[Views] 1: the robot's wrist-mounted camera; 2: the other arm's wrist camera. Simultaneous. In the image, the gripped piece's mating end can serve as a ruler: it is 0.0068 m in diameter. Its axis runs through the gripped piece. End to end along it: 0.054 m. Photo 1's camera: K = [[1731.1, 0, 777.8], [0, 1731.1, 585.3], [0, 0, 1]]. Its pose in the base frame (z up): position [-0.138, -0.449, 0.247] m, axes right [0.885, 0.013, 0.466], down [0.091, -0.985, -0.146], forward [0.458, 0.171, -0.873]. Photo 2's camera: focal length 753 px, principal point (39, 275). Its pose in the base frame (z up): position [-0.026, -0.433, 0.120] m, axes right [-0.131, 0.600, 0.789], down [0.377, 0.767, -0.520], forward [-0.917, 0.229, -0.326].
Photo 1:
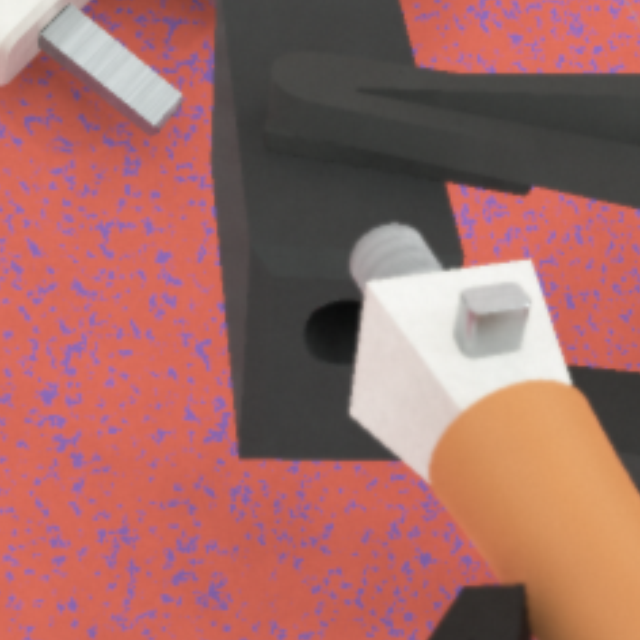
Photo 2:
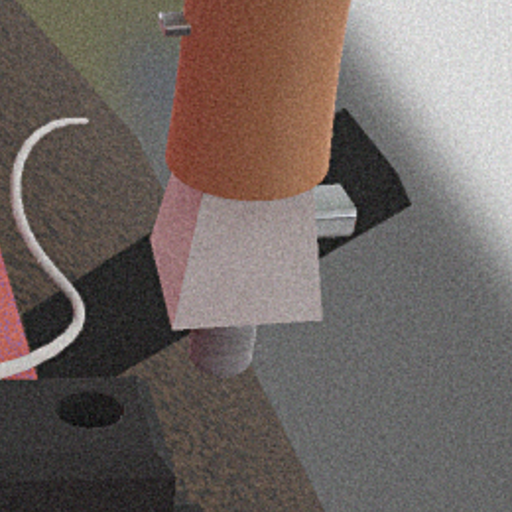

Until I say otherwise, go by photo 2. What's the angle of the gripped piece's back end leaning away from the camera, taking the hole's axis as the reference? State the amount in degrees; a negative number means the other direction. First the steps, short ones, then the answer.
If it were straight, the gripped piece would be seen about 62° from end-on
It's seen about 45° from end-on
Its back end leans 62 - 45 = 17° nearer to the camera, so its tip points further from the camera
Answer: -17

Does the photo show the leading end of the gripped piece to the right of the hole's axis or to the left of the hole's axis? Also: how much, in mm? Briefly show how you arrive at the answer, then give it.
Tip at (219, 355), hole at (89, 407)
Gap along the axis ≈ 7.3 mm
Pushed straight in, it lands at (214, 412)
Its miss has a component of 125.8 px to the right
Scale that way ≈ 8.78 px/mm
Offset = 125.8 / 8.78 = 14.3 mm
Answer: Right, 14.3 mm
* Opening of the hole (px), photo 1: (346, 334)
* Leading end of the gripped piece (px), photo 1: (385, 254)
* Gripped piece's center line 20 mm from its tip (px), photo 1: (483, 405)
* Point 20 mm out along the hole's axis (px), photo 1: (369, 474)
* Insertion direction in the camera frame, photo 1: [-0.27, -0.71, 0.65]
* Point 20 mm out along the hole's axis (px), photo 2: (90, 246)
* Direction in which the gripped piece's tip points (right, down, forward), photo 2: [0.06, 0.78, 0.63]
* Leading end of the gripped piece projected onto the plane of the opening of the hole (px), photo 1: (376, 207)

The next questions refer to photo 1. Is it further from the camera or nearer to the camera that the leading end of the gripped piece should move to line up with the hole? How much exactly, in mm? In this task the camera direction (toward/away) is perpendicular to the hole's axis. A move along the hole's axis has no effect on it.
Further, 13.6 mm

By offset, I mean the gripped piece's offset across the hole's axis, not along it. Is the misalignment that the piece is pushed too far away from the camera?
No

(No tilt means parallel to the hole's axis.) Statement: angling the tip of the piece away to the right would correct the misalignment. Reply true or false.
true

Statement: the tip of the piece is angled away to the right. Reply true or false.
false
